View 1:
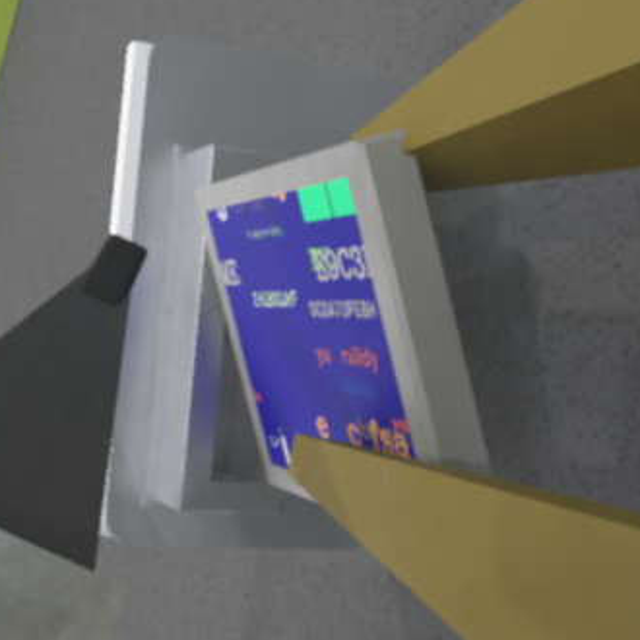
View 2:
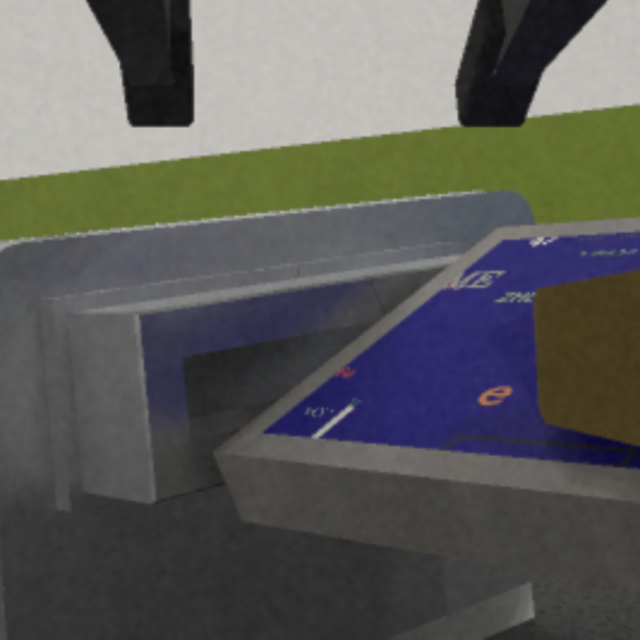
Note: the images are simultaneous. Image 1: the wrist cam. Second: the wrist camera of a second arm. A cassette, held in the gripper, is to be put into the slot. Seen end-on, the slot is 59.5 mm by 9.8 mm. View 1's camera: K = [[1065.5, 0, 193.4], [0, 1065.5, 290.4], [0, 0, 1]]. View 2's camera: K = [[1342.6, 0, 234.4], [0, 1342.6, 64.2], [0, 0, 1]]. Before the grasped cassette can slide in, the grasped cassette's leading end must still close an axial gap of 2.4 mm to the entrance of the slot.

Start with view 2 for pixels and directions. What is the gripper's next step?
Twist the cassette 21° clockwise, as seen from its back end. Then push it straight in.

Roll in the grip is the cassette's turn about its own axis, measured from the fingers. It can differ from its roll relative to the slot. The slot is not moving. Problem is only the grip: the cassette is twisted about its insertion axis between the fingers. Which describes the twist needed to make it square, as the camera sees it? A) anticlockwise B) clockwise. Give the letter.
B

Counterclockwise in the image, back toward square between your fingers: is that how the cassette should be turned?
No

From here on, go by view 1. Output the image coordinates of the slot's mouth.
(246, 331)

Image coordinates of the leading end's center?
(250, 331)

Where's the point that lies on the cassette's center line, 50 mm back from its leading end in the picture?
(378, 339)

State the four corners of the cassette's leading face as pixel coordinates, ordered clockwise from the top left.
(196, 194), (230, 185), (301, 464), (269, 476)

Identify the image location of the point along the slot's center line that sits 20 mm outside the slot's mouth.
(289, 333)

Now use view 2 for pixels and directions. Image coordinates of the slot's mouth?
(365, 360)

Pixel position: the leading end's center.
(378, 358)

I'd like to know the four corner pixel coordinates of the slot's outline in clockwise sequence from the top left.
(182, 357), (506, 296), (515, 364), (190, 441)

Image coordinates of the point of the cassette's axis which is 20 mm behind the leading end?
(496, 362)

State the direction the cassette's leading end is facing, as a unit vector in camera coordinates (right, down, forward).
[-0.62, 0.15, 0.77]

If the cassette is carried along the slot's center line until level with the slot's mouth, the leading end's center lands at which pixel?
(365, 358)

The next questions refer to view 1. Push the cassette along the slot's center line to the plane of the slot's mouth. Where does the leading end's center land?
(245, 331)
